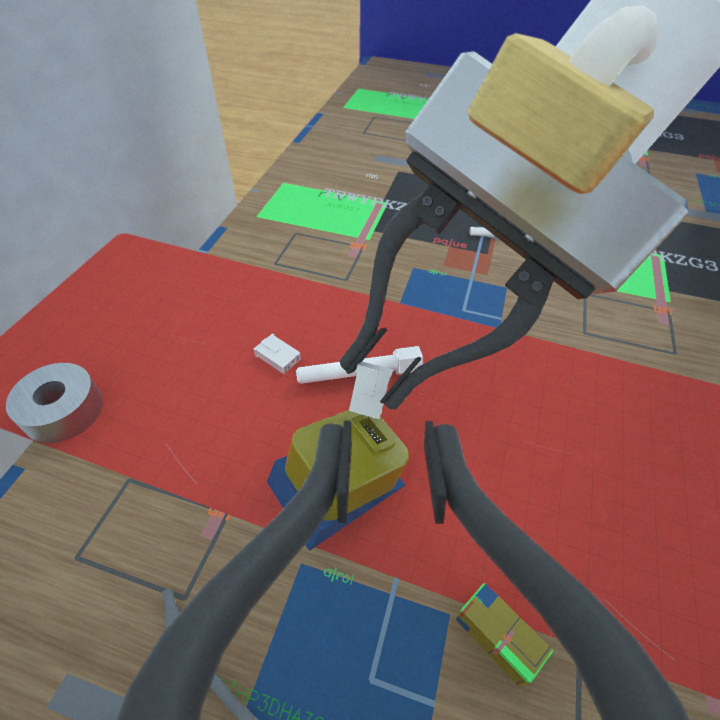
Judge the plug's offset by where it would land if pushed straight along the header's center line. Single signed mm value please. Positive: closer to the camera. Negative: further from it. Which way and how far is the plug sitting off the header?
-6

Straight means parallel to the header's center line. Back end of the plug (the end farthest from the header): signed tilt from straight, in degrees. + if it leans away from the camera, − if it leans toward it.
21°

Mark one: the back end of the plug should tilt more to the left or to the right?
right

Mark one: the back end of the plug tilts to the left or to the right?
left

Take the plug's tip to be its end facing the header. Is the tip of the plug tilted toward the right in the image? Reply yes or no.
yes

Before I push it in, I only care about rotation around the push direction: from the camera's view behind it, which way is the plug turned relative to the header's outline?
Counterclockwise

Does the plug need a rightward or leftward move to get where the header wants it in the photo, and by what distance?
Rightward, 8 mm

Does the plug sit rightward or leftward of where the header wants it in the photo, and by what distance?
Leftward, 8 mm

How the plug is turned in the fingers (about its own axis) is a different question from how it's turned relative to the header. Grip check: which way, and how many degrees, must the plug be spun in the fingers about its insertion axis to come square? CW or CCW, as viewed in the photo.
CW 11°

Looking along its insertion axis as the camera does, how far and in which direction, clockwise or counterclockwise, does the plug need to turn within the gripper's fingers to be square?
It needs to turn 11° clockwise in the fingers.
